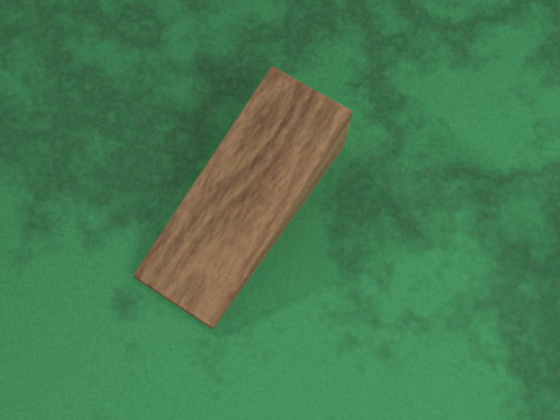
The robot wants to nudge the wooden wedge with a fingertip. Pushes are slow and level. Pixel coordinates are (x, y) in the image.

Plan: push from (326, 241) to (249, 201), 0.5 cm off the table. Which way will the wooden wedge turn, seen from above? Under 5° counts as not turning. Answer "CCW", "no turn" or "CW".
CW
